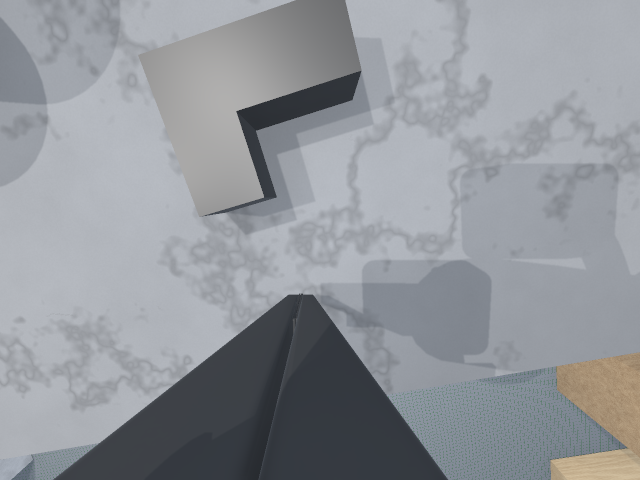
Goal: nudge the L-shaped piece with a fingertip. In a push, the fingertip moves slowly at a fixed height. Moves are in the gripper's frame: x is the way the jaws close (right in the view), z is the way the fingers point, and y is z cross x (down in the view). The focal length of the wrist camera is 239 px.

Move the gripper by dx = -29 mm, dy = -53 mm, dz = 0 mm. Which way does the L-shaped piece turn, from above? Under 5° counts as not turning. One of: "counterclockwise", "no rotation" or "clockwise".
clockwise

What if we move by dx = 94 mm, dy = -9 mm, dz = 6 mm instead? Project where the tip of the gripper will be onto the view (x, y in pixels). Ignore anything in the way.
(506, 278)

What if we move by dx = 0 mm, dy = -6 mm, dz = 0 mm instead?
(300, 291)

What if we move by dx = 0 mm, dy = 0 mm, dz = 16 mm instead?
(303, 291)

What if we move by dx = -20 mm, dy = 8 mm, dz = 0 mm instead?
(258, 321)
